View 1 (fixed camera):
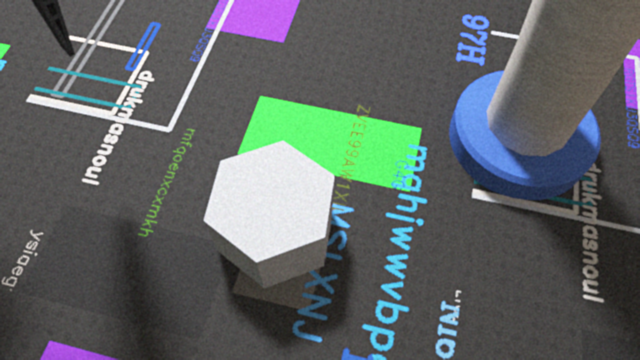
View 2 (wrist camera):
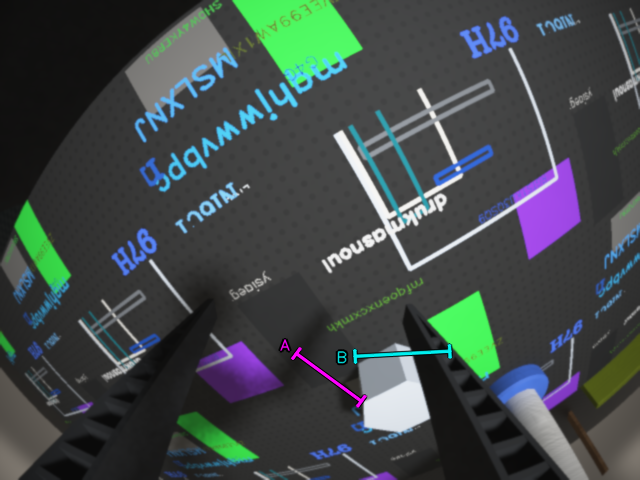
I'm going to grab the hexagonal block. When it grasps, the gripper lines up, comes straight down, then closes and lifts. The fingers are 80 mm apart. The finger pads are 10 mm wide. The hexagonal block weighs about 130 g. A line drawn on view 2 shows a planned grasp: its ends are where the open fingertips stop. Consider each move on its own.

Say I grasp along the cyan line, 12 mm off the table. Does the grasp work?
No.

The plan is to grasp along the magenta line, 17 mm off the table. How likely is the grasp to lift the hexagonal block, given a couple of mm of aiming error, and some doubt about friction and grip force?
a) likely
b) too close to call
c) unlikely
c

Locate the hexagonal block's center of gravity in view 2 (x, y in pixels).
(398, 390)
